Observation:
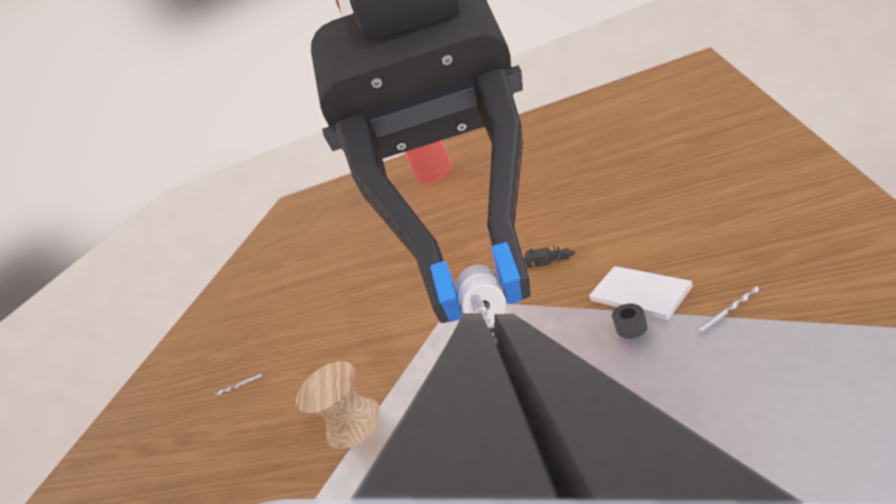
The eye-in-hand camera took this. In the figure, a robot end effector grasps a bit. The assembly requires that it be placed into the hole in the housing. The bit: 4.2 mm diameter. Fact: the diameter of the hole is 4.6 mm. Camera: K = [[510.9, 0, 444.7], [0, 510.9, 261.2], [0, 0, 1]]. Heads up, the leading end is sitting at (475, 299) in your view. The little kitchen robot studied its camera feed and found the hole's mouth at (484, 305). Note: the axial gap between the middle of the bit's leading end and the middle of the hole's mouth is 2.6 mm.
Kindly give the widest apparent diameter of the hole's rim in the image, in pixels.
12
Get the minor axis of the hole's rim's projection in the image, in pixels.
12
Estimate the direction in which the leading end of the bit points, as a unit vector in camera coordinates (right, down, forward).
[-0.01, -0.11, 0.99]
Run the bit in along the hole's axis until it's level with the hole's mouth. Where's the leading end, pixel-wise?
(475, 297)
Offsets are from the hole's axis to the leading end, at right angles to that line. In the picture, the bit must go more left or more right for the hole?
More right
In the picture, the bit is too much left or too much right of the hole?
Too much left
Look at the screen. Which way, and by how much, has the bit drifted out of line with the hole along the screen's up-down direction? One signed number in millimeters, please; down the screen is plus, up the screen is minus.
-3 mm
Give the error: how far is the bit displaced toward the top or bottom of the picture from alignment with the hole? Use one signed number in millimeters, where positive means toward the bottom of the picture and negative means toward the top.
-3 mm
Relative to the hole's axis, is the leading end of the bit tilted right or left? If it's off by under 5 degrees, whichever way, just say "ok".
ok
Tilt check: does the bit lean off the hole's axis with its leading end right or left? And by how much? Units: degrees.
0.5 degrees left
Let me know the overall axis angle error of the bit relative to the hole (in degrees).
2.2
